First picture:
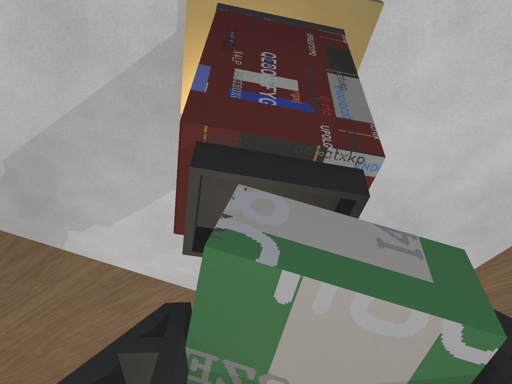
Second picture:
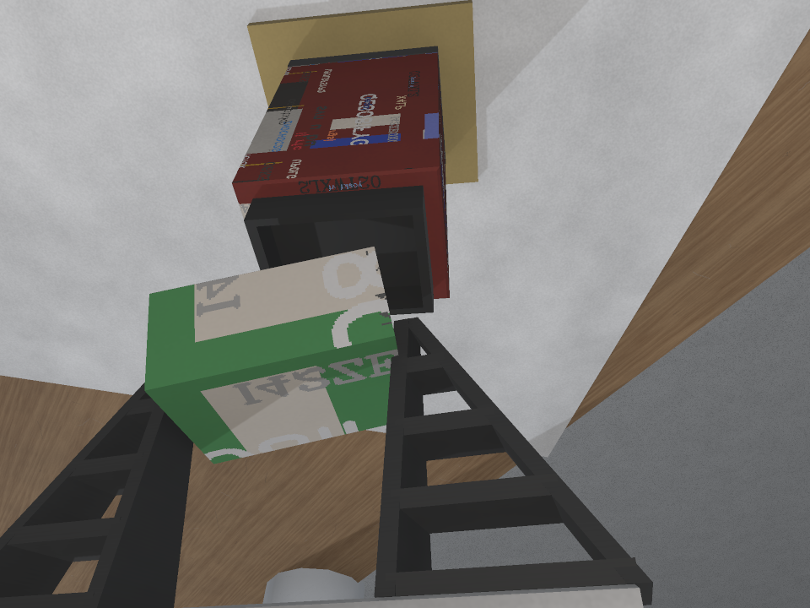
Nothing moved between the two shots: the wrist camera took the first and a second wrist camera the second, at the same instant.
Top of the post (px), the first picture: (267, 228)
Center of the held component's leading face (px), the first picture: (322, 282)
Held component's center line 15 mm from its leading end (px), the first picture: (318, 341)
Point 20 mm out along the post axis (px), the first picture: (266, 308)
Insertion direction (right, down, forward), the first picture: [0.03, -0.69, 0.72]
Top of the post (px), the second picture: (344, 269)
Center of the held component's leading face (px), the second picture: (284, 318)
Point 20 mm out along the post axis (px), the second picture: (332, 332)
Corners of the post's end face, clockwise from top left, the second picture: (243, 220), (422, 207), (433, 312), (277, 321)
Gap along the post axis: 14 mm
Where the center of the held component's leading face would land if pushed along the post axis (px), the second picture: (296, 277)
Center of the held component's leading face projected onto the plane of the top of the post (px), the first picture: (317, 231)
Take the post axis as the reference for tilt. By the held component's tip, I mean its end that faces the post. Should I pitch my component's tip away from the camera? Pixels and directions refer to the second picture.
Yes.
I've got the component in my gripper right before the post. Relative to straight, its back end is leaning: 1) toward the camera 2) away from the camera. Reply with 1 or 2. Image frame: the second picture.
2
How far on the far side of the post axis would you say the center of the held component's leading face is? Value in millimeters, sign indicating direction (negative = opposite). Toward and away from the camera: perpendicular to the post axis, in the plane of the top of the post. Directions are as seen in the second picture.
5
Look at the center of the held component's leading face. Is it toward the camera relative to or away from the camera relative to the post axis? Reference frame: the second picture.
Away
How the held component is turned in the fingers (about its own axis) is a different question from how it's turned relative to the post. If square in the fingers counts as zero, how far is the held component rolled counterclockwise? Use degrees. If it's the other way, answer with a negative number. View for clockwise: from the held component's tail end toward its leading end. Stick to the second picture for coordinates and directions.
-14
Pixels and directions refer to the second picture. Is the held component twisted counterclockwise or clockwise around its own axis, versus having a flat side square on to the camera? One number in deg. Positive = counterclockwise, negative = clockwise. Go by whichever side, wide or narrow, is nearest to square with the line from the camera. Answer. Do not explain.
10
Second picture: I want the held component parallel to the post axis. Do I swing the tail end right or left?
Left
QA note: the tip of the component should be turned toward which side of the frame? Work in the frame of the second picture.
Right
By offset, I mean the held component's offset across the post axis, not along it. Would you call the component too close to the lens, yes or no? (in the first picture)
No
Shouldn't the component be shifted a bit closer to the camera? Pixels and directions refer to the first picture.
Yes
